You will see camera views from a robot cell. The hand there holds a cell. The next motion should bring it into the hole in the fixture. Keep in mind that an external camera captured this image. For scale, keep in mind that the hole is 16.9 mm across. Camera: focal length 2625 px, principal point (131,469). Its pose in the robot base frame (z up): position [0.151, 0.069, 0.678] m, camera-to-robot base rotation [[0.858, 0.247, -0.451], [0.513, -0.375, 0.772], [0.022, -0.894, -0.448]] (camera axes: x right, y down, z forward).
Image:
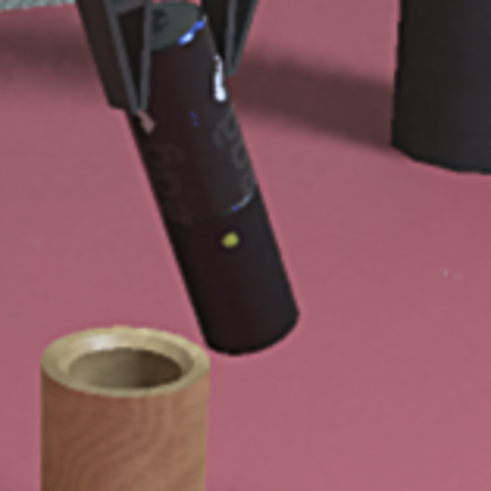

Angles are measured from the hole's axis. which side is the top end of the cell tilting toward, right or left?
left

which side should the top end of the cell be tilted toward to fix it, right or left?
right

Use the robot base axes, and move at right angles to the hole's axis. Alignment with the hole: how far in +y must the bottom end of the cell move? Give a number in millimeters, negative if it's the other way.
-1.1

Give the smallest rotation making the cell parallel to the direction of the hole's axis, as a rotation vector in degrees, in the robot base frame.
[-19, 10, 0]

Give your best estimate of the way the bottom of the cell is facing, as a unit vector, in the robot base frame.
[0.17, 0.32, -0.93]

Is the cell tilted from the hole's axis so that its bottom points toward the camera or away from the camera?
Away

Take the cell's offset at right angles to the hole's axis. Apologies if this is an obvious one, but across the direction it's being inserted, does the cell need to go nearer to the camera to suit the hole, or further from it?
further

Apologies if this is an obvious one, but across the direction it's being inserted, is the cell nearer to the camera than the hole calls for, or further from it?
nearer
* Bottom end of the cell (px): (251,326)
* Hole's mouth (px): (125,361)
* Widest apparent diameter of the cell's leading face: 100 px
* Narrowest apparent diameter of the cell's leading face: 56 px
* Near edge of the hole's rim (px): (123,385)
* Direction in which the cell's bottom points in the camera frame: [0.29, 0.76, 0.59]
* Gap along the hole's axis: 10.0 mm
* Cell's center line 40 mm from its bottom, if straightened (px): (264,55)
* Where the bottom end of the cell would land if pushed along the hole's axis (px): (248,390)
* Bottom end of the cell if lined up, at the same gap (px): (126,298)
